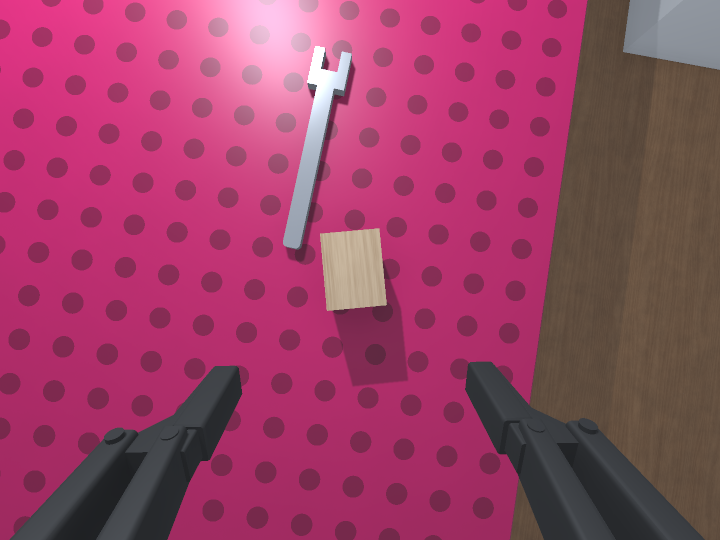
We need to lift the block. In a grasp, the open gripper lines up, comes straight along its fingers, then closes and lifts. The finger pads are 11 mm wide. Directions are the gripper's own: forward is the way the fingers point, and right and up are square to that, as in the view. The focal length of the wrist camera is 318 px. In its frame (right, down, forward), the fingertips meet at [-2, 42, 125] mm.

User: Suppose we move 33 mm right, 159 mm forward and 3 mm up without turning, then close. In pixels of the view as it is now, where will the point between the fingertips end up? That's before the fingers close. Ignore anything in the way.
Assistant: [391, 260]

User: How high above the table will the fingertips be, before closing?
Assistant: 15 mm

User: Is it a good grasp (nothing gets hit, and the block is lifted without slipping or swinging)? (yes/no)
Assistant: no
